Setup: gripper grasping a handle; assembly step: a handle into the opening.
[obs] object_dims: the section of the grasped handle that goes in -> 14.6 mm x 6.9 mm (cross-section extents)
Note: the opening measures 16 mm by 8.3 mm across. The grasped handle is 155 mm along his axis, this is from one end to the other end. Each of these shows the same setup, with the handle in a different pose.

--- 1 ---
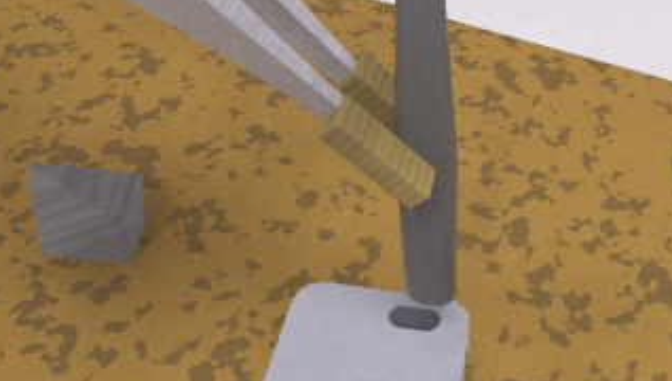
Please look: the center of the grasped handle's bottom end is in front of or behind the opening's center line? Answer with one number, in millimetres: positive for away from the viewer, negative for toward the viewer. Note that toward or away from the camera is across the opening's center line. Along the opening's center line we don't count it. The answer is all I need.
-1.0
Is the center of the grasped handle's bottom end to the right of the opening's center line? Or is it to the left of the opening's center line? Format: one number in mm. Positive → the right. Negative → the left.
5.2
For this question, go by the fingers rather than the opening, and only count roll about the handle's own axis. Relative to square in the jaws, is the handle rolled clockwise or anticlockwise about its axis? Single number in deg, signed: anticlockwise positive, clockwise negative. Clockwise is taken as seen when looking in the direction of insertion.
1
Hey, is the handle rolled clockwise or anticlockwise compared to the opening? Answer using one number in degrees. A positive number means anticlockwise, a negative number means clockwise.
1
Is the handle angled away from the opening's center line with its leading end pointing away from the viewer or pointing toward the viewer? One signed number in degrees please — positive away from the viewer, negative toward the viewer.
1

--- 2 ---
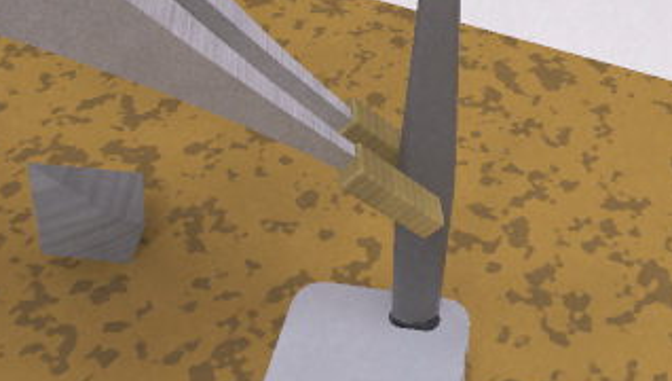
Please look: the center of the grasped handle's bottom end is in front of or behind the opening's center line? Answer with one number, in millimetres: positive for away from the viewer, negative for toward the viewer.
0.0
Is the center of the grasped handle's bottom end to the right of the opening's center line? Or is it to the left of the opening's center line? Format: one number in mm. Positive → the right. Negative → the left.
0.2
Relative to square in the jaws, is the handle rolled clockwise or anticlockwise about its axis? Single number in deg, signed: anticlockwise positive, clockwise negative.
0
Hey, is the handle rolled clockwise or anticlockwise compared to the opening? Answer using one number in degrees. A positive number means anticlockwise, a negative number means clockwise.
17
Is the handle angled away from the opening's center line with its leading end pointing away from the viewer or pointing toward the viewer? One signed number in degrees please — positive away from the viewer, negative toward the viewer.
1

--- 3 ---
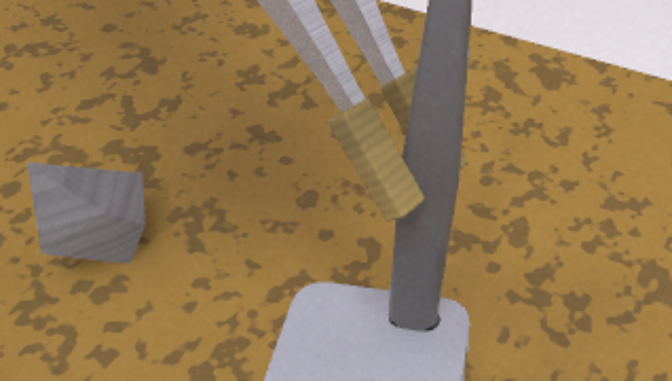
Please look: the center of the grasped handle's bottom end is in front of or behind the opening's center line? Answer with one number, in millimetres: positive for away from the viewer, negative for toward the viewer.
-3.3
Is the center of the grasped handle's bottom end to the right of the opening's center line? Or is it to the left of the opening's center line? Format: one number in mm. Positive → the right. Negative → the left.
-1.0
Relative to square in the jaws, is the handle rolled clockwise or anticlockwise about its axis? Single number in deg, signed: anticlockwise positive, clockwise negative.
28
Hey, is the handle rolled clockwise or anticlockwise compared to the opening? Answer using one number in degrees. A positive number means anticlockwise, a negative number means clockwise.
1
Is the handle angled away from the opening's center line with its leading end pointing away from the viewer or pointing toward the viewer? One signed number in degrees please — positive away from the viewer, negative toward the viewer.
-4

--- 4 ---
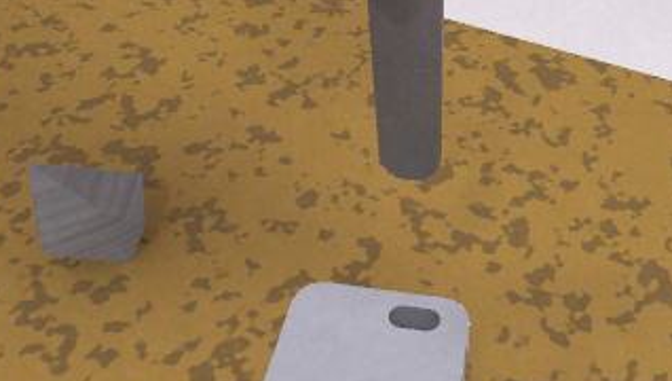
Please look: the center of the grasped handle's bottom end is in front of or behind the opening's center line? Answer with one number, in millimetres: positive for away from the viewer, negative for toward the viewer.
0.0
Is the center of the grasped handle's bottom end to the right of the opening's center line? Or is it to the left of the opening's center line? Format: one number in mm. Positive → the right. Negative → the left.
0.0
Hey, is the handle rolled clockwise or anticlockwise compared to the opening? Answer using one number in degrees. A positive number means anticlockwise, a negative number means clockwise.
0
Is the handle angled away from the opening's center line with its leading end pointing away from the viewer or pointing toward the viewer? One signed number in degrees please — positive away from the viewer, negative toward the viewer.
0

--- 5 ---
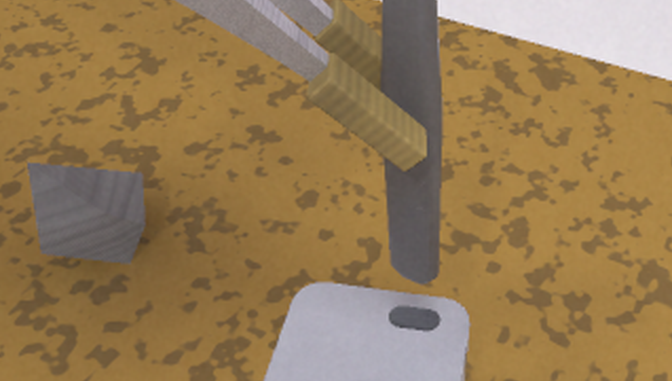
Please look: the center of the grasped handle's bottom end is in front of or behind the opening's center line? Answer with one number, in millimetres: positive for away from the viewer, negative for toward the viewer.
-0.1
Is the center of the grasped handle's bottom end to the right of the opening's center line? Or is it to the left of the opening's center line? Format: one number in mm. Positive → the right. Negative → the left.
0.4
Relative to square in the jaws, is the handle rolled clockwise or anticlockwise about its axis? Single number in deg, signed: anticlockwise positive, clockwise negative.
-30
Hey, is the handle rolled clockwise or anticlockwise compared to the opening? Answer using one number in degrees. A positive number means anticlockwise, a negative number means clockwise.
-19
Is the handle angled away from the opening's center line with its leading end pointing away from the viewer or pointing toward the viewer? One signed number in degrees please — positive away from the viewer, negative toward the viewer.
-1

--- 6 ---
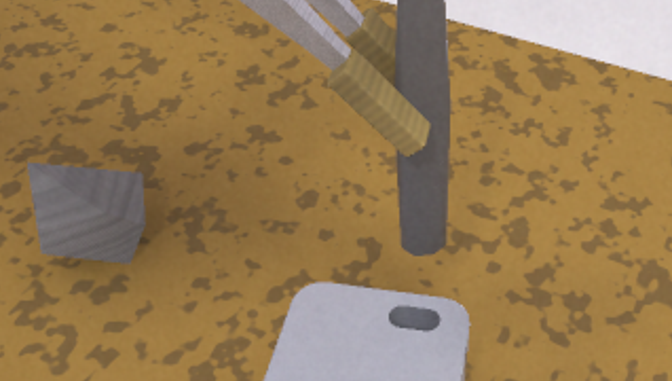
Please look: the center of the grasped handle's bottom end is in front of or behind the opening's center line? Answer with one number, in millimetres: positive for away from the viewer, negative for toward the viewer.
21.6
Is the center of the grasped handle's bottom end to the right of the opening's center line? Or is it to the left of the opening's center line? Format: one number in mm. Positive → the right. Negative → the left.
3.3
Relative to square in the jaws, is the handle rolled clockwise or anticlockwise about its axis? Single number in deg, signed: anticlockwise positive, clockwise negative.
18
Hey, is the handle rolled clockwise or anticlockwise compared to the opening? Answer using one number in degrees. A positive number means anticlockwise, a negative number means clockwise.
18
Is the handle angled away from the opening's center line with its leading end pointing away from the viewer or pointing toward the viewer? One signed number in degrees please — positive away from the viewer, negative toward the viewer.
1

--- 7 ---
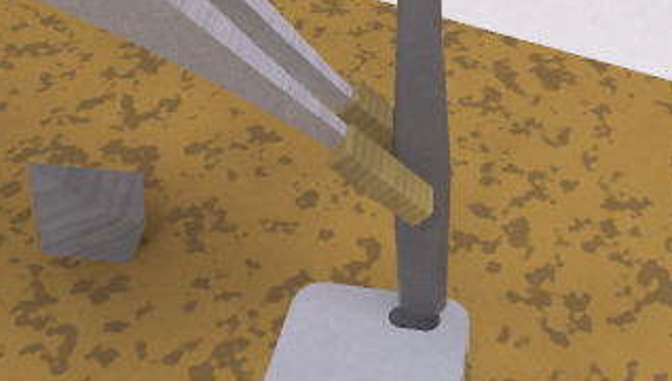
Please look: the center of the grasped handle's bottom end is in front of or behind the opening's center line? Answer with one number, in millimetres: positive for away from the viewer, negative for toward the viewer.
2.2
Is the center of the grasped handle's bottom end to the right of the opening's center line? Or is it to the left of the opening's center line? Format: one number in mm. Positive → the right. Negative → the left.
2.6
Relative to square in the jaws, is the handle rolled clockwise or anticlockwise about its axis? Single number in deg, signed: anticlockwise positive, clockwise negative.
-8
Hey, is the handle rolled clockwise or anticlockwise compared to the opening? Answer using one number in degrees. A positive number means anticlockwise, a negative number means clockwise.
0
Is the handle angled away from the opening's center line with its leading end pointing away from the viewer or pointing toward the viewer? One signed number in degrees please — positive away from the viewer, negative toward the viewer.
0

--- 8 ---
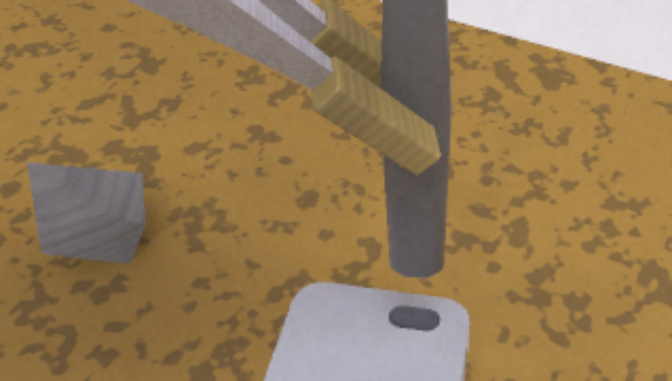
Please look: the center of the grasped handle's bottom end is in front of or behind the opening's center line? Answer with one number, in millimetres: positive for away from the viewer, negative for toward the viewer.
-4.0
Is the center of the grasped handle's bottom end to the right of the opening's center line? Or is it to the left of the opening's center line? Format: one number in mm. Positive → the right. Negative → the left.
1.1
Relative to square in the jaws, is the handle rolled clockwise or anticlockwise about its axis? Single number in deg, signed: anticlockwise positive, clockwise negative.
-12
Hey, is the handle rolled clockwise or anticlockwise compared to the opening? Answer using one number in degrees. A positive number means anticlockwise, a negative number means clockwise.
7
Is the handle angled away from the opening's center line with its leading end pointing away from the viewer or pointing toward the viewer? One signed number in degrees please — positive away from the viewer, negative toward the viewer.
4
